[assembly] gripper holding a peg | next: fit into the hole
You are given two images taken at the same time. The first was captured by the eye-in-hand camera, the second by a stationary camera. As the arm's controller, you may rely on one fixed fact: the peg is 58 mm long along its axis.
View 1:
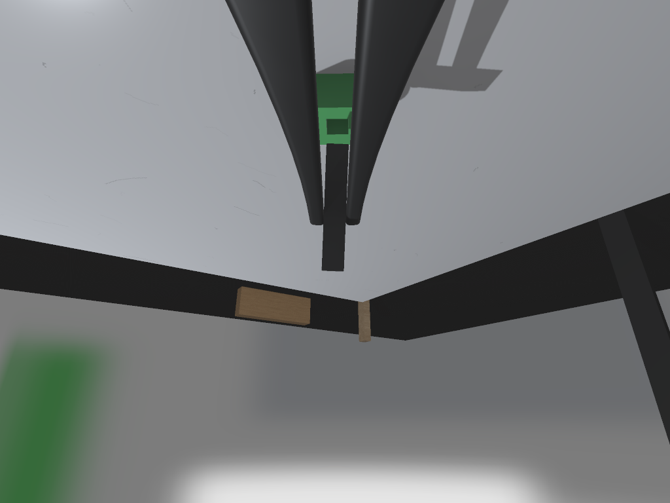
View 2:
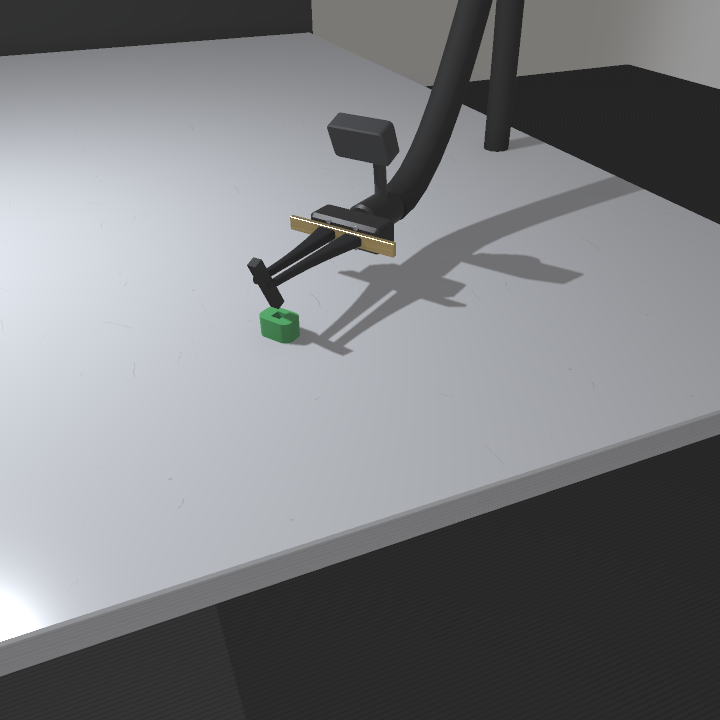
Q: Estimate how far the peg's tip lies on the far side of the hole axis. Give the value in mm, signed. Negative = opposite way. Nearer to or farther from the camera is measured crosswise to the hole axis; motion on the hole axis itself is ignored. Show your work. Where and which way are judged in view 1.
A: View 1: tip at [337, 146], hole at [337, 126]
View 2: tip at [277, 304], hole at [278, 315]
Let g be the gap along the axis, d the offset away from view 1's camera, and s the offset to the right in view 1
s ≈ 0.0 mm
In view 1 it looks 8.8 mm out along the axis: 0.74 g + 0.67 d = 8.8
In view 2 it looks 10.4 mm out along the axis: 0.86 g - 0.38 d - 0.34 s = 10.4
Solving: g = 12.0 mm, d = -0.1 mm
Final answer: -0.1
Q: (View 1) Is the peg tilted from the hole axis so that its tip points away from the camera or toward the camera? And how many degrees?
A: toward, 23°
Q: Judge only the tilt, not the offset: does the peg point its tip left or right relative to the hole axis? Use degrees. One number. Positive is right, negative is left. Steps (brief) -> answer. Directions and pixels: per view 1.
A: Tip at [337, 146]
50 mm back along its center line: [333, 252]
If it were straight, that would be at [337, 243]
The difference has a component of 4.7 px left
At about 2.25 px/mm, that's 4.7 / 2.25 = 2.1 mm
Its back end leans asin(2.1 / 50) = 2° that way, so its tip points right
Final answer: 2
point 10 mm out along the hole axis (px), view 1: [337, 143]
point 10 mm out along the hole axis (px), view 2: [277, 306]
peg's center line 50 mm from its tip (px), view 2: [257, 268]
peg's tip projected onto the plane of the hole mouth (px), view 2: [278, 315]
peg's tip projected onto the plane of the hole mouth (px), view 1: [337, 126]
